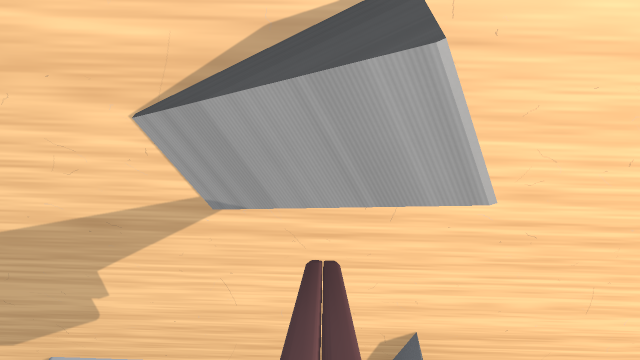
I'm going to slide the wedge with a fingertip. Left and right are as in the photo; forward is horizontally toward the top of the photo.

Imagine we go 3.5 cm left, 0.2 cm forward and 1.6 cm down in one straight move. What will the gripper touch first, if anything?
Nothing
